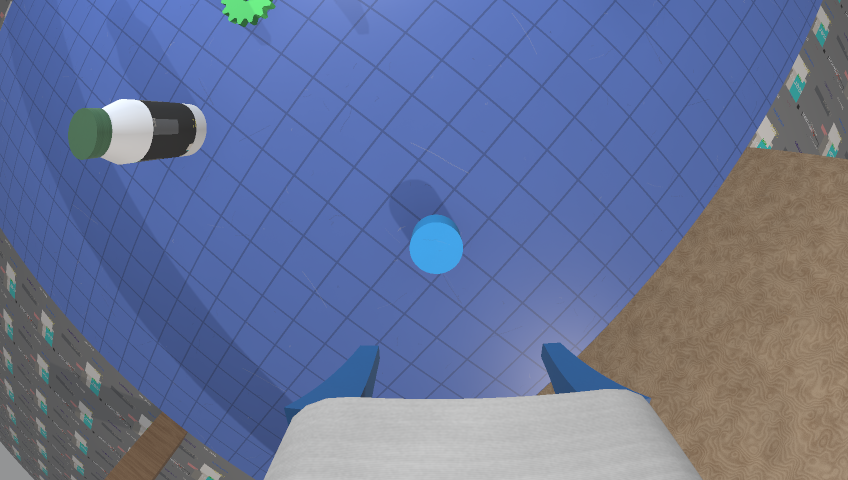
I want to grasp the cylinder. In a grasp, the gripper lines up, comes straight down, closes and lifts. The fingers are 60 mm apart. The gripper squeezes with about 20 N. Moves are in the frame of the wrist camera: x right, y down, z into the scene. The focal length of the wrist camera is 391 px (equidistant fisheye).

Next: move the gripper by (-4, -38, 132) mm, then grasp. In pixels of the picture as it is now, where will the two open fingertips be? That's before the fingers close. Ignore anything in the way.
(394, 243) and (481, 243)

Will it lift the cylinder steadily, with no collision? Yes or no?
Yes
